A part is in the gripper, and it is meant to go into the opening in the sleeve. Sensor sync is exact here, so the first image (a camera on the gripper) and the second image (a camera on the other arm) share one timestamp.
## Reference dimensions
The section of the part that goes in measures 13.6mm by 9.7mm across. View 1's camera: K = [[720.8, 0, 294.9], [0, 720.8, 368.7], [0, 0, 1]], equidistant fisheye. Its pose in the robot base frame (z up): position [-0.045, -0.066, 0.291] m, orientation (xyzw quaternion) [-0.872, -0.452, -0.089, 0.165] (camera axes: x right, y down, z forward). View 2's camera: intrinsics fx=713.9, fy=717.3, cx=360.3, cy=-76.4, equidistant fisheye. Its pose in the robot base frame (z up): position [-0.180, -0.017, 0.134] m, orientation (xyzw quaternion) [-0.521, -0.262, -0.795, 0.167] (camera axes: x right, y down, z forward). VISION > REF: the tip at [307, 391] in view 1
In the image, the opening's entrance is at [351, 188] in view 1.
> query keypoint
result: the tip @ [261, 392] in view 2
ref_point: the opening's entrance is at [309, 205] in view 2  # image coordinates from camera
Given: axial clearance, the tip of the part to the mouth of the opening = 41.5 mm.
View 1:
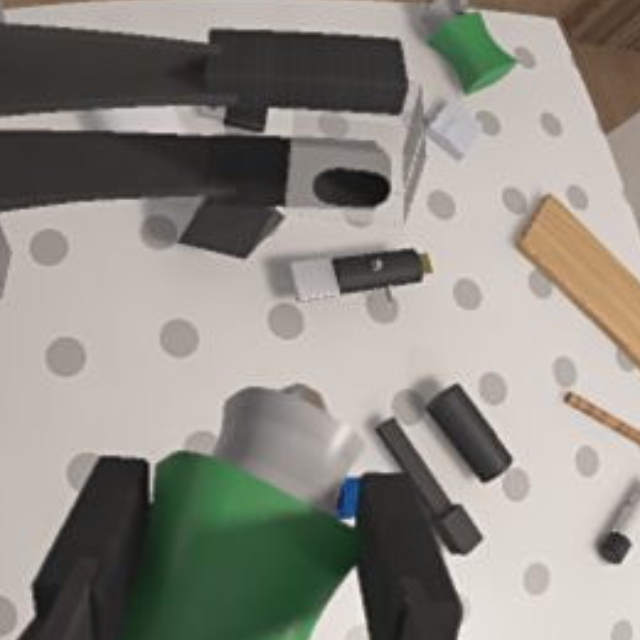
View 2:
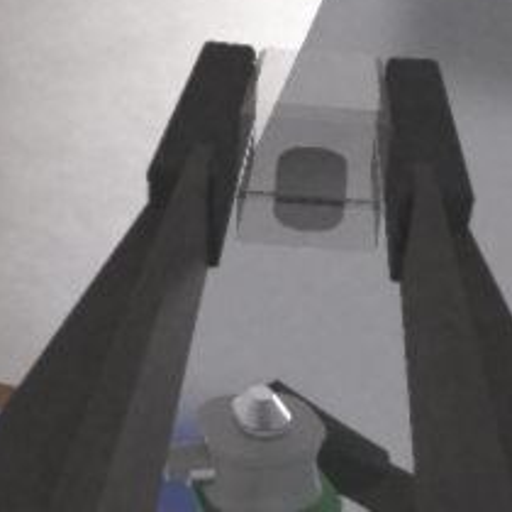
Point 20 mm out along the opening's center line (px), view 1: [349, 272]
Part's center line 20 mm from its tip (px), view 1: [266, 494]
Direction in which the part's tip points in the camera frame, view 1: [0.34, -0.83, 0.44]
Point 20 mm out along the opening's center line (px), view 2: [302, 295]
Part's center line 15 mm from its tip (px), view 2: [259, 452]
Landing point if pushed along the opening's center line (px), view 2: [267, 221]
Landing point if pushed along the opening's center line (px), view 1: [318, 206]
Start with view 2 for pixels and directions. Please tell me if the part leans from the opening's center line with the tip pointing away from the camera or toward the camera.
Away
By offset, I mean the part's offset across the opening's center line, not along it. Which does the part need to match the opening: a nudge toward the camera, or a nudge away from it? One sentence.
It needs a nudge away from the camera.
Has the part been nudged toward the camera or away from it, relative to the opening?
Toward it
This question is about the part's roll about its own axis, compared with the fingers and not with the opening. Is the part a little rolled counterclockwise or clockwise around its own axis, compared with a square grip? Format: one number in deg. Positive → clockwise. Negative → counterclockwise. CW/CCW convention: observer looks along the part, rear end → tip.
23
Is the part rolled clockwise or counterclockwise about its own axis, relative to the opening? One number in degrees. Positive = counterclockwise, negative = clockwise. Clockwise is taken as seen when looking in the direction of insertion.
-23
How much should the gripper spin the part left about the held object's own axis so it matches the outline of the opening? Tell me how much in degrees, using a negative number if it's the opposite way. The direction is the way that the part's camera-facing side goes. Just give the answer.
23
